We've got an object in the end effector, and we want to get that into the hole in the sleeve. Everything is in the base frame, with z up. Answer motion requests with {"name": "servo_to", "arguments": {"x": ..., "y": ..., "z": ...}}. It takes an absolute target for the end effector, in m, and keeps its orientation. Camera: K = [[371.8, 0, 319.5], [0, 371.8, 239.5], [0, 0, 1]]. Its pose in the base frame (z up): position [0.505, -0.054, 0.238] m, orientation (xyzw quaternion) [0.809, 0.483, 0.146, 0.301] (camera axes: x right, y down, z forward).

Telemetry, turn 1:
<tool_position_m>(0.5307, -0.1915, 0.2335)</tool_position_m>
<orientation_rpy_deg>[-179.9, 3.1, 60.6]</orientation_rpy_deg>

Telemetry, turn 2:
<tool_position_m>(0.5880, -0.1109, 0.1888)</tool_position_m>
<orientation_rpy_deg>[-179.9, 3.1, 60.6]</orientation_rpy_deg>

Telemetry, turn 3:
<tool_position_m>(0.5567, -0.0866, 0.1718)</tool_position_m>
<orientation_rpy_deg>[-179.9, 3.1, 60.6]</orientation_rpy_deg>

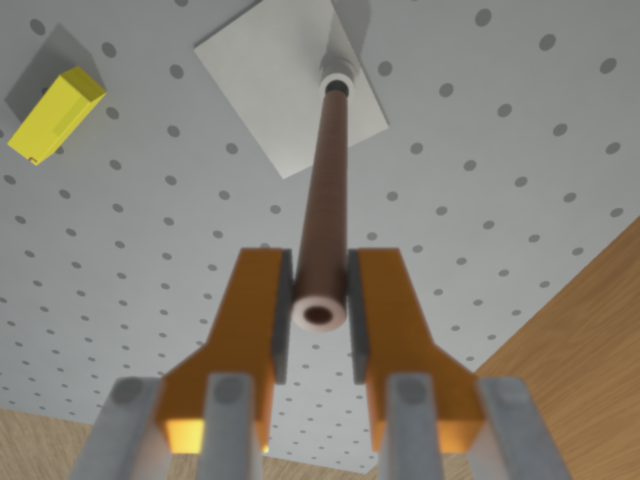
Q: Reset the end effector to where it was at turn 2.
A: {"name": "servo_to", "arguments": {"x": 0.5880, "y": -0.1109, "z": 0.1888}}
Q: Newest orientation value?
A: [-179.9, 3.1, 60.6]
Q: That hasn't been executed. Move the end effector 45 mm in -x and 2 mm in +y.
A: {"name": "servo_to", "arguments": {"x": 0.5117, "y": -0.0846, "z": 0.1718}}
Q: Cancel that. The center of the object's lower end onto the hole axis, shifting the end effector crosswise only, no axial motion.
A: {"name": "servo_to", "arguments": {"x": 0.5579, "y": -0.0868, "z": 0.1718}}
